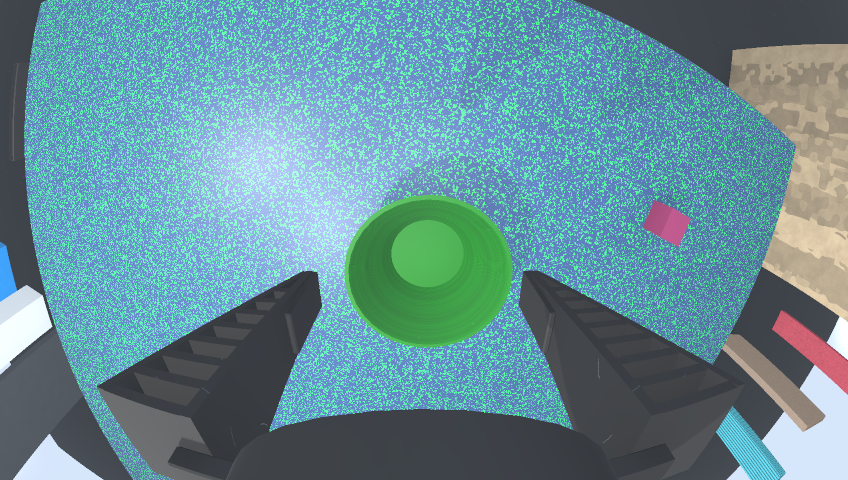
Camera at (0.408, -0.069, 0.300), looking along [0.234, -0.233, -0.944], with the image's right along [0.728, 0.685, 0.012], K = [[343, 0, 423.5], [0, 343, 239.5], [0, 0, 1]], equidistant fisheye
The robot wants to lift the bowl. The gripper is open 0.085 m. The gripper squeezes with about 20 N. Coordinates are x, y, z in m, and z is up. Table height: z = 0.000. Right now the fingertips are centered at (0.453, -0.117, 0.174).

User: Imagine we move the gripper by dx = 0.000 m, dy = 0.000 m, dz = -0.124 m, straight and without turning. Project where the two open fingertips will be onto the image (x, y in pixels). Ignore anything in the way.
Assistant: (364, 213) and (476, 213)

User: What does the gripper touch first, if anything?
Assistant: The bowl
